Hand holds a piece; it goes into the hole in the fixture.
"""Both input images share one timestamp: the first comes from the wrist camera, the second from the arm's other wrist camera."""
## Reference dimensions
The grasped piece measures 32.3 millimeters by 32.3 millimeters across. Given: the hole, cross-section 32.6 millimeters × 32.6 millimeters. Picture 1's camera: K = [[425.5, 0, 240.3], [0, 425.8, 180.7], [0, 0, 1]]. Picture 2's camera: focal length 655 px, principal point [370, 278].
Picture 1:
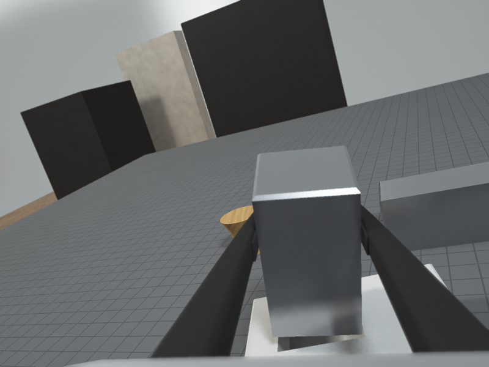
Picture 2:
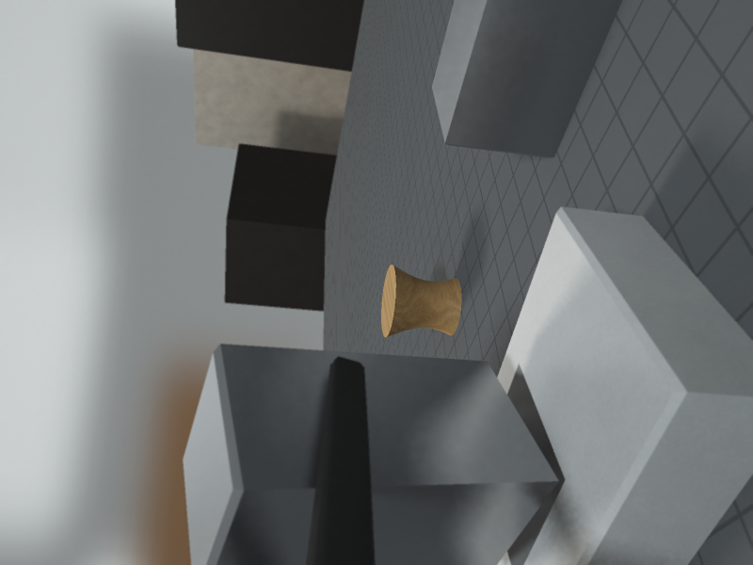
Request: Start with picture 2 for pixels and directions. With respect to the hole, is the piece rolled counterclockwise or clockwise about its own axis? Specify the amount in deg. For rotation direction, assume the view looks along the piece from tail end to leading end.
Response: 1° clockwise
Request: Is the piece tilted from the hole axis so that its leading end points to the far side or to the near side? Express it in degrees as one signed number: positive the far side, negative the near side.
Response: 16
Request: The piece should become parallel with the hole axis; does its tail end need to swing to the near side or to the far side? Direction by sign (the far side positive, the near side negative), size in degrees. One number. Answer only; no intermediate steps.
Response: 16
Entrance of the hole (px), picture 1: [317, 318]
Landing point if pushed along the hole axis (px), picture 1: [317, 318]
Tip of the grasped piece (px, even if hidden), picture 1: [314, 305]
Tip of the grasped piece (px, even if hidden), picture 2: [491, 467]
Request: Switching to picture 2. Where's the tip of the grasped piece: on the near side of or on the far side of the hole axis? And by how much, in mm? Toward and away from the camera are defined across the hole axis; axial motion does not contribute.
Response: 0.1 mm to the far side
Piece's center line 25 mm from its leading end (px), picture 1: [310, 256]
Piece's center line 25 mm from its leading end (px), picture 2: [389, 468]
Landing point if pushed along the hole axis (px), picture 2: [517, 468]
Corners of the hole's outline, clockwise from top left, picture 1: [279, 303], [352, 288], [365, 336], [277, 352]
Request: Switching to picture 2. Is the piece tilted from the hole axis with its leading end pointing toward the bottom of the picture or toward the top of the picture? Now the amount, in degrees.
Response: 3° up
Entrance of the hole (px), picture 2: [517, 468]
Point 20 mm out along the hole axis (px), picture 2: [428, 464]
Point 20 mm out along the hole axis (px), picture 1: [305, 275]
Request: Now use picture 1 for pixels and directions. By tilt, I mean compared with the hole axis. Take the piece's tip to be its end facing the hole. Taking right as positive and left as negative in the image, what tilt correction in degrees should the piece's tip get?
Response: 8°
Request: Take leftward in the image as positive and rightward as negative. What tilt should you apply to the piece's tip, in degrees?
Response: -8°
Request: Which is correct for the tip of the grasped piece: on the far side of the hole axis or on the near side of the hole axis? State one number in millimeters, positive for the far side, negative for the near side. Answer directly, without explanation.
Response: 0.1
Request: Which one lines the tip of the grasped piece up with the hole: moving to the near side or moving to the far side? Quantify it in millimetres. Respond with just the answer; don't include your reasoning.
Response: 0.1 mm to the near side
